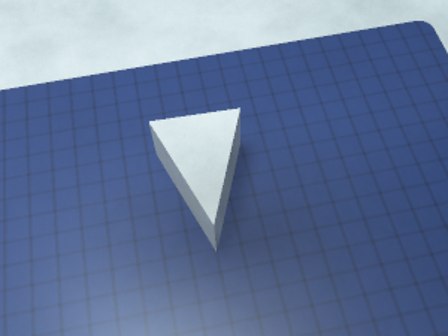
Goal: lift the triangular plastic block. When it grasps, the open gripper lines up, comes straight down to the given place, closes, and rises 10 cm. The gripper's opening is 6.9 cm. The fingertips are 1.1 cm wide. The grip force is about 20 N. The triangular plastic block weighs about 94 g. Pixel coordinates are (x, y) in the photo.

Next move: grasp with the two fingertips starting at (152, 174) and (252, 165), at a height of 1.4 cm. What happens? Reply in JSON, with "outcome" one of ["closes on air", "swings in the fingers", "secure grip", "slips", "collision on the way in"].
{"outcome": "secure grip"}
